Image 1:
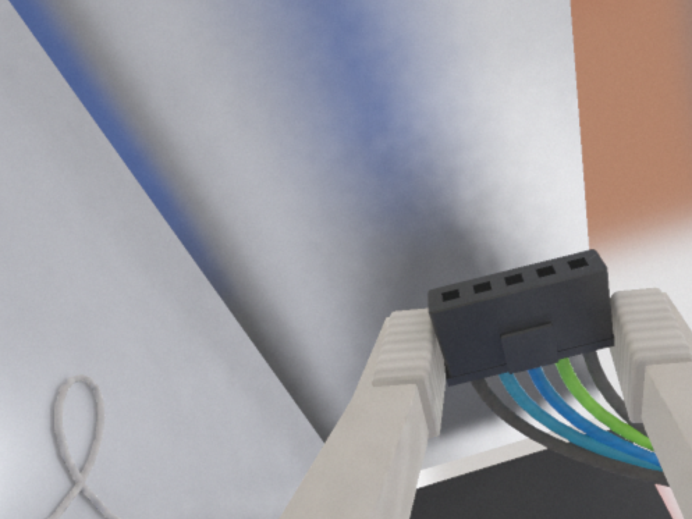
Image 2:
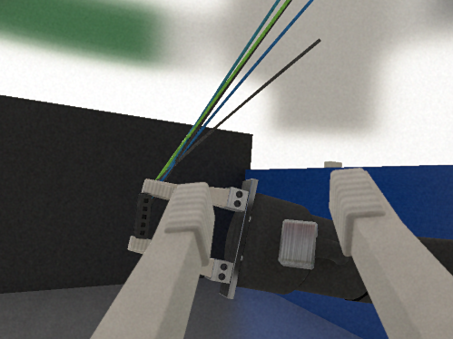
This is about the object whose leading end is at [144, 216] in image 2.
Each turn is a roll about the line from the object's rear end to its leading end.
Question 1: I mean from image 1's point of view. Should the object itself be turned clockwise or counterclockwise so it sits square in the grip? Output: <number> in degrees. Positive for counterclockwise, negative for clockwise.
-8
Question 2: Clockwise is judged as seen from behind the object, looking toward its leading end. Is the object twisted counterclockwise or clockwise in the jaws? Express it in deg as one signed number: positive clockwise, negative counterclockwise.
+8
